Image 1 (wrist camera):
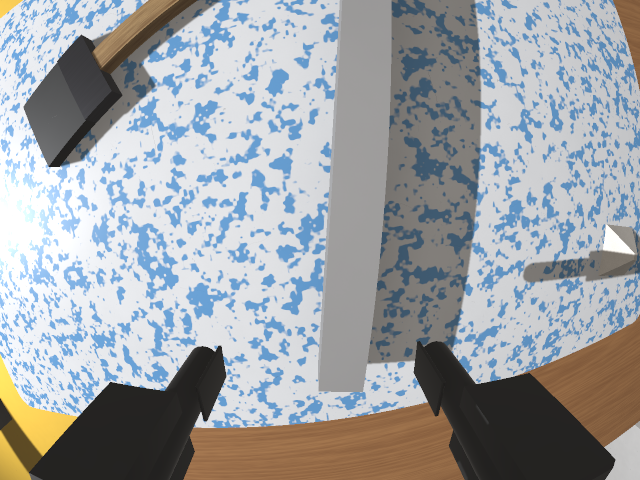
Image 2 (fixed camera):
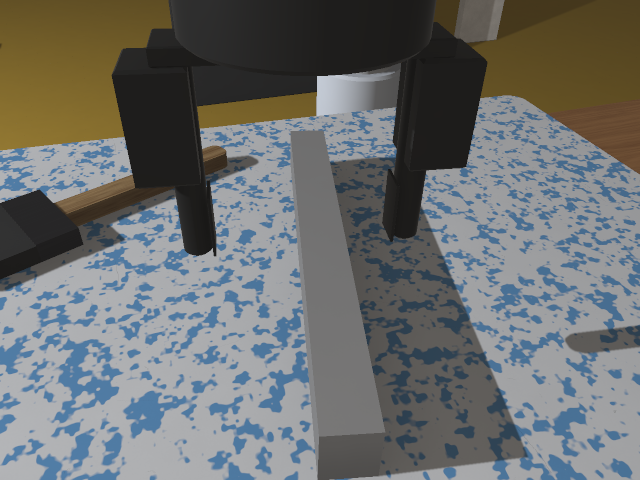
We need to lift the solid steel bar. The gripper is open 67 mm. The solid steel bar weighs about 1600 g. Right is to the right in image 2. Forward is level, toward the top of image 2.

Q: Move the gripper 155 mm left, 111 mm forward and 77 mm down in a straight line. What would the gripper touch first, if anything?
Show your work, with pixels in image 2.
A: Path of the gripper's tip: (303, 239) to (63, 228)
Height above the table: 84 mm to 6 mm
After 188 mm, a finger hits the paintbrush at (20, 227).
Answer: The paintbrush
